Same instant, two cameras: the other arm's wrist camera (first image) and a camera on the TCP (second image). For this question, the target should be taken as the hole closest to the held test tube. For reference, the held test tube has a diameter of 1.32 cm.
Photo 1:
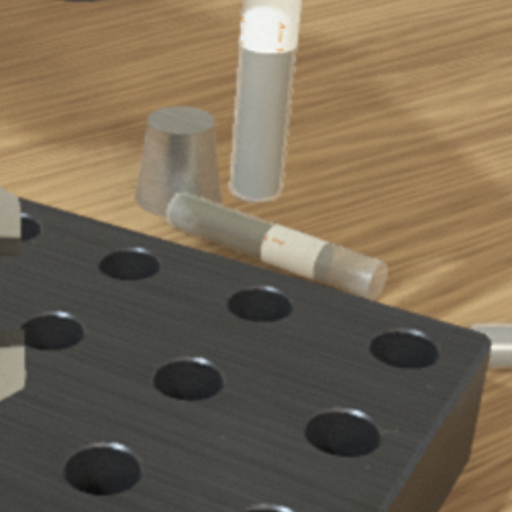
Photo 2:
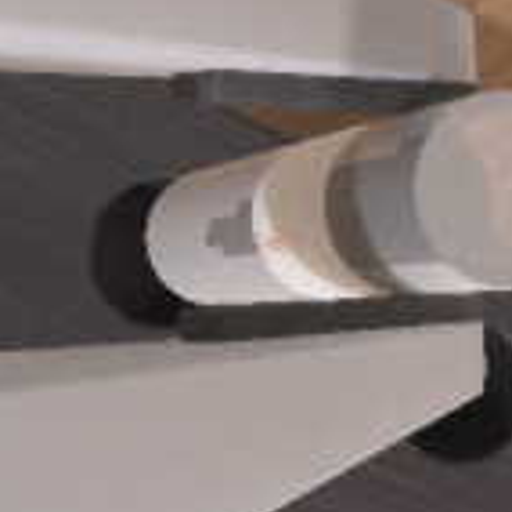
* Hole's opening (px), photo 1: (259, 303)
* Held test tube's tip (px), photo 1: (255, 192)
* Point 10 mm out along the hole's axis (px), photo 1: (262, 270)
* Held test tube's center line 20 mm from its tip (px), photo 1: (262, 118)
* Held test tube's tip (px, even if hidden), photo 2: (210, 237)
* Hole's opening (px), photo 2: (168, 252)
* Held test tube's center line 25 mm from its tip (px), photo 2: (281, 225)
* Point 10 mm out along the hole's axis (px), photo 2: (188, 251)
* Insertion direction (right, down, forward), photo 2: [-0.40, 0.04, 0.92]
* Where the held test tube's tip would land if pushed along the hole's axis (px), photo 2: (141, 244)
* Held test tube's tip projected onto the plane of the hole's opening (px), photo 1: (247, 300)

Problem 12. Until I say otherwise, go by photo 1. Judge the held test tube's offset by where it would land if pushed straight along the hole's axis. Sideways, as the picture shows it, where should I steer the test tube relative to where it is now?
Further right

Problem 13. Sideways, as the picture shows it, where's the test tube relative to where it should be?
Too far left

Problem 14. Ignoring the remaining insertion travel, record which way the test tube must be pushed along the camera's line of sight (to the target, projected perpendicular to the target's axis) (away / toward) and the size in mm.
Toward, 0.8 mm

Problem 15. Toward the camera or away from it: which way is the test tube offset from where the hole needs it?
Away

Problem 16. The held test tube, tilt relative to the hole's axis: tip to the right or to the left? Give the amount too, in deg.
1° left

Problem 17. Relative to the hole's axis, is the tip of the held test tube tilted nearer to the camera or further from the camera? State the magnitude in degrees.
1° nearer

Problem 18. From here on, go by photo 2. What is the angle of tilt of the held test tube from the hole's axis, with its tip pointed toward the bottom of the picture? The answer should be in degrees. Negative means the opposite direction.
1
